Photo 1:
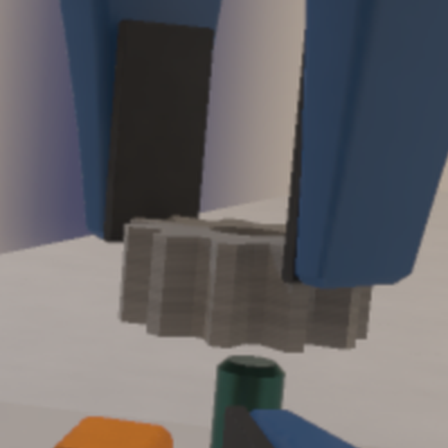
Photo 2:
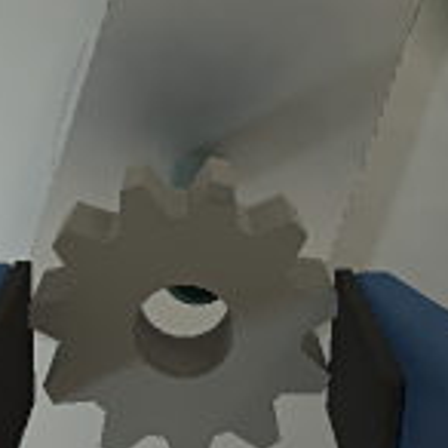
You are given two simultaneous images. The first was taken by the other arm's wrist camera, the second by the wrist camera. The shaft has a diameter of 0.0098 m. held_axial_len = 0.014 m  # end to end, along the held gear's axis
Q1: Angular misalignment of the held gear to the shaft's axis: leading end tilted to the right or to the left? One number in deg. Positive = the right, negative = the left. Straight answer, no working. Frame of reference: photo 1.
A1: 0
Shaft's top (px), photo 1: [251, 360]
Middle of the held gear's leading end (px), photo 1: [240, 325]
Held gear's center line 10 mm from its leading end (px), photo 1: [246, 256]
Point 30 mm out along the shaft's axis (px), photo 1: [271, 150]
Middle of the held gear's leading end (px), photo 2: [184, 294]
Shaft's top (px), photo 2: [197, 272]
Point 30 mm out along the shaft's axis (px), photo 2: [199, 360]
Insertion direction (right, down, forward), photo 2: [-0.03, -0.19, 0.98]
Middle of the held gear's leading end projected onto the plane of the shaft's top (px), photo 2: [184, 282]
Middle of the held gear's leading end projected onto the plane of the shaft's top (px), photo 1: [237, 358]

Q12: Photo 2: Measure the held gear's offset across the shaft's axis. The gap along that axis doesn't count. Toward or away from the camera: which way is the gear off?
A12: Away from the camera

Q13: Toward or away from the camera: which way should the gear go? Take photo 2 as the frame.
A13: Toward the camera
